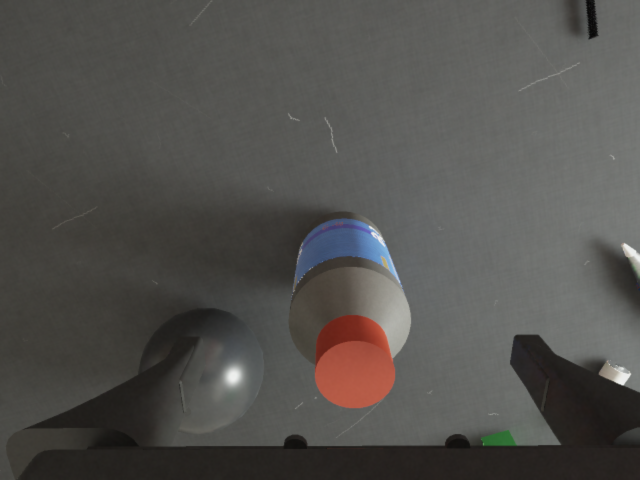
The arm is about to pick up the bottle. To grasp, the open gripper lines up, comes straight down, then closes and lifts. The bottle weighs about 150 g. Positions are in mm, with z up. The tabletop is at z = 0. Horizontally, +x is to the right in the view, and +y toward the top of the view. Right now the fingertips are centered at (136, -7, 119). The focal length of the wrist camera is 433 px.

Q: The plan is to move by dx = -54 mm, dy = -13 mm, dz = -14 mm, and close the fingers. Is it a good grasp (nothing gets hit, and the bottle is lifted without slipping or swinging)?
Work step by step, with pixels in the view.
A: Open fingertips: (76, 359) and (347, 358)
Their height above the table: 105 mm
Way in: a finger hits the bottle at (373, 367).
Answer: No.
